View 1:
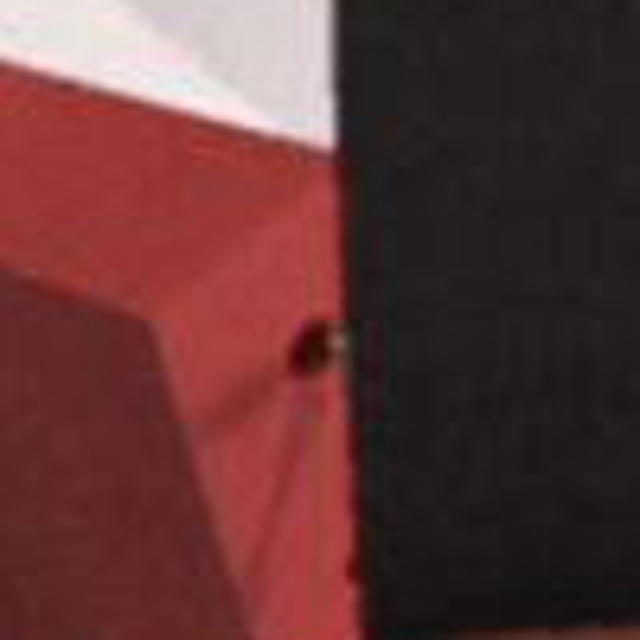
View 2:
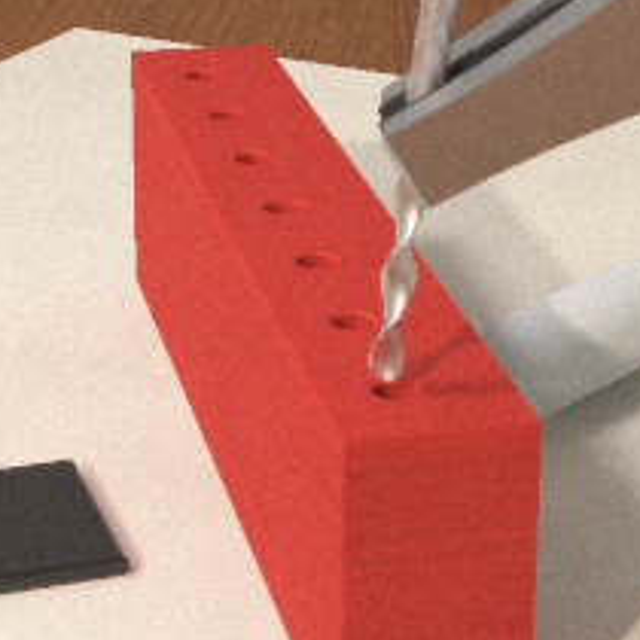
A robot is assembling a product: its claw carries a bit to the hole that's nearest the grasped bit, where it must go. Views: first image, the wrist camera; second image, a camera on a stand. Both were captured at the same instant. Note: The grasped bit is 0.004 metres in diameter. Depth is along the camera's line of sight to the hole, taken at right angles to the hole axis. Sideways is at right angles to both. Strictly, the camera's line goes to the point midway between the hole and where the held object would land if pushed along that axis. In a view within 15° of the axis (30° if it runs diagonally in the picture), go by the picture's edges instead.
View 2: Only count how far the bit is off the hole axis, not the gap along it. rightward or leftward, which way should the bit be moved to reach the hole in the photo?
rightward
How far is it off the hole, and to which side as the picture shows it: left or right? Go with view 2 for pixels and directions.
2 mm to the left
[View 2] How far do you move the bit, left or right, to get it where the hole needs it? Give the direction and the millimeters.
2 mm right
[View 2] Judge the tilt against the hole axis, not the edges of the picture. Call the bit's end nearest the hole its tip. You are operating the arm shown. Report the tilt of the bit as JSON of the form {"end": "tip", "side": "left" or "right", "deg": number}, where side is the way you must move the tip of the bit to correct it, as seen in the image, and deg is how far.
{"end": "tip", "side": "right", "deg": 7}
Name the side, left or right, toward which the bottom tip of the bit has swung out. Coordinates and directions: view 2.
left
